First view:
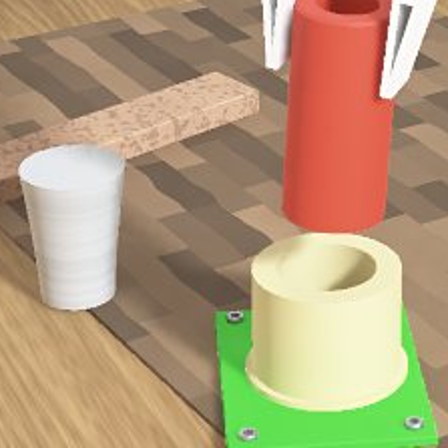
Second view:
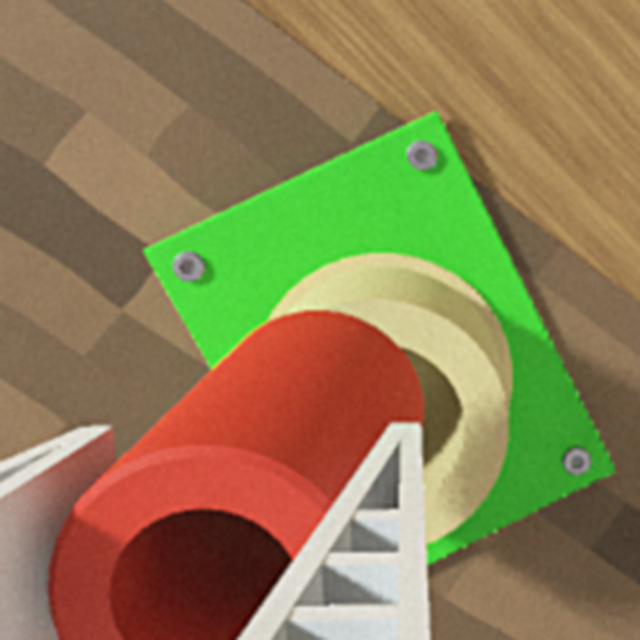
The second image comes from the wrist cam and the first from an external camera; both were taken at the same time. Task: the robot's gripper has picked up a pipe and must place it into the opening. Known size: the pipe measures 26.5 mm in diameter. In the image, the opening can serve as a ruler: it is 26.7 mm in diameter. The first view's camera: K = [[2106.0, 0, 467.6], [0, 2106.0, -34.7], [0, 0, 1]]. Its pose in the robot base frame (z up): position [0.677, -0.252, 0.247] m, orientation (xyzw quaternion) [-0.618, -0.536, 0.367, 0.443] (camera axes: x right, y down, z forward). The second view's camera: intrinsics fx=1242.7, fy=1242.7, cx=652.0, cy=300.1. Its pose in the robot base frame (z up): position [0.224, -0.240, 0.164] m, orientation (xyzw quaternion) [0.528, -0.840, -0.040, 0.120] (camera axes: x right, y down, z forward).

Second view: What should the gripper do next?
Tilt the pipe's rear end 4° right, pivoting on its tip. Move the pipe 7.9 mm right and 7.9 mm away from the camera. Then slide it straight in.
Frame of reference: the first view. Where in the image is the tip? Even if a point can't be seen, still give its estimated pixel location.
(333, 209)
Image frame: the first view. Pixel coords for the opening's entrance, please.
(326, 266)
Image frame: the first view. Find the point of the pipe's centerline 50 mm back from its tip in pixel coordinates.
(345, 30)
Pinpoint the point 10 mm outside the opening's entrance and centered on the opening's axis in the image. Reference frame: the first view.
(326, 233)
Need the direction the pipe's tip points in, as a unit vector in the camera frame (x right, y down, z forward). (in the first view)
[-0.09, 0.93, 0.36]
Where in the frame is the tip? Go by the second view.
(320, 409)
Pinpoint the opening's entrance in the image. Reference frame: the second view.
(375, 429)
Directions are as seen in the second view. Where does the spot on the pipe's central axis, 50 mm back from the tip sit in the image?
(227, 563)
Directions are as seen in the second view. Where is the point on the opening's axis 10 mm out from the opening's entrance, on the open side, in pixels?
(371, 450)
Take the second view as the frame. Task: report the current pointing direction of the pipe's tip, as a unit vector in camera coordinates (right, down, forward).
[-0.09, -0.19, 0.98]
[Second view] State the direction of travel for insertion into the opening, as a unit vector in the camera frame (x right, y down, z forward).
[-0.16, -0.19, 0.97]
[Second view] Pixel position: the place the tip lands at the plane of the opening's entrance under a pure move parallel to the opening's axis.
(335, 366)
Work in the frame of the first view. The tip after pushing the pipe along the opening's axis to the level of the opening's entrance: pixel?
(333, 286)
